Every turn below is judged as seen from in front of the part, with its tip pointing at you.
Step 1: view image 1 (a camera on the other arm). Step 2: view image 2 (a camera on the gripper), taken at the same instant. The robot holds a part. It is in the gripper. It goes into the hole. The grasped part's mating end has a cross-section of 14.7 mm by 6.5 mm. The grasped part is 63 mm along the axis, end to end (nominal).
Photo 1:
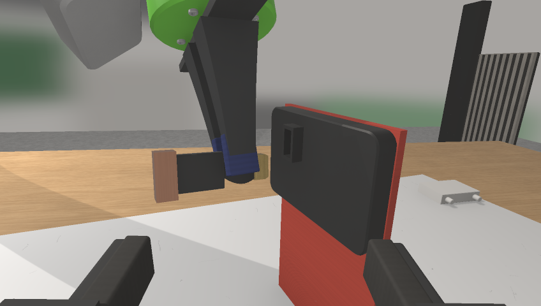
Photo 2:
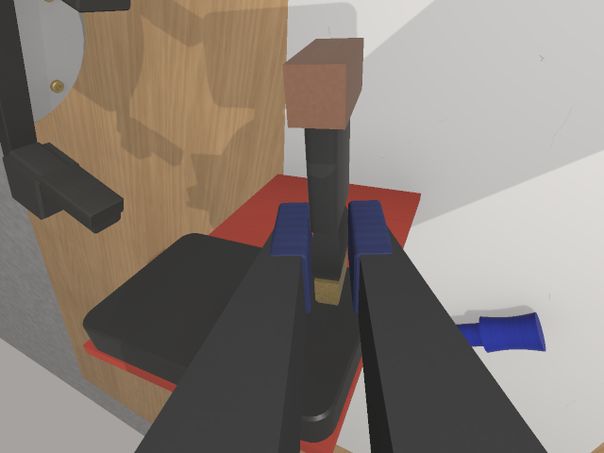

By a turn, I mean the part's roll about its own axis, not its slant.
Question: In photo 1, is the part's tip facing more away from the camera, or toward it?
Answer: Away
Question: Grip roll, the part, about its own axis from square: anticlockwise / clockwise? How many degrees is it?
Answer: 11.6 deg anticlockwise
